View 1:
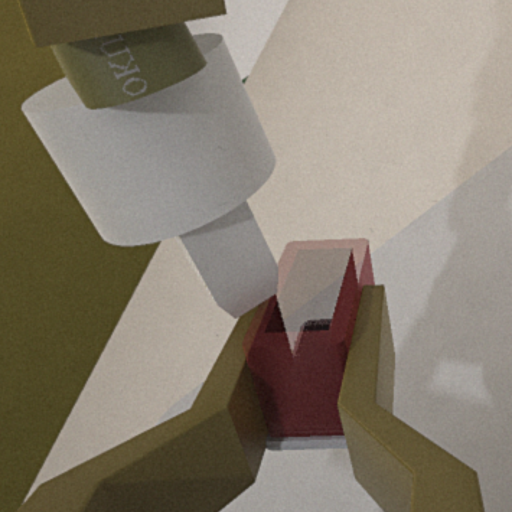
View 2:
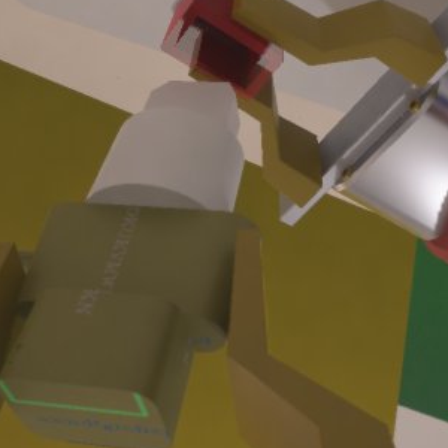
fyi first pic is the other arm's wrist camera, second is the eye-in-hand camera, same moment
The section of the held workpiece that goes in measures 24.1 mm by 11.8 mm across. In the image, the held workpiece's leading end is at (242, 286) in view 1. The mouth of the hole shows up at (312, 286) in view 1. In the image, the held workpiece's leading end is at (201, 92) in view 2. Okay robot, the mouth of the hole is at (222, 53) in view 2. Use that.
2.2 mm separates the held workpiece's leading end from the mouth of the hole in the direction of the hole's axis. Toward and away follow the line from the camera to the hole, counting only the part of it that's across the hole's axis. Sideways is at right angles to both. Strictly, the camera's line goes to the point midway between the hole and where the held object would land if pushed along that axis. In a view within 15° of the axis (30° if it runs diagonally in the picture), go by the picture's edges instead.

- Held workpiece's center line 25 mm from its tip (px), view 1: (187, 182)
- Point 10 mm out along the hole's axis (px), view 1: (303, 246)
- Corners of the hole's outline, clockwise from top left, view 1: (298, 249), (352, 247), (328, 330), (263, 332)
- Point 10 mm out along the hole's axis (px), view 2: (218, 71)
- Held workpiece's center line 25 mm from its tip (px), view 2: (179, 155)
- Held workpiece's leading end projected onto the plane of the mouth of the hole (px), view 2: (202, 88)
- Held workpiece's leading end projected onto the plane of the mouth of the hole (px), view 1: (244, 294)

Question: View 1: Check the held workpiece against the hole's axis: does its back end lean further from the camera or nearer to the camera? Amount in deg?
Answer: 5 deg further

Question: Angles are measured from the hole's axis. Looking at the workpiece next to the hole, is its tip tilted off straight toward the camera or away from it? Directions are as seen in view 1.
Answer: Its tip is tilted off toward the camera.

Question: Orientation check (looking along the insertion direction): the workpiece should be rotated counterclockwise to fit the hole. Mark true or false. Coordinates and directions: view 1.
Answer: False

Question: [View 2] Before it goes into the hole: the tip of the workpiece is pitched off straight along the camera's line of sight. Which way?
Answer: Toward the lens

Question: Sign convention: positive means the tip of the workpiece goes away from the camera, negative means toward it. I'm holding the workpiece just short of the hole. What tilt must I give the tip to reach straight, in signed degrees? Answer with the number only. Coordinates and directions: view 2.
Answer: 10
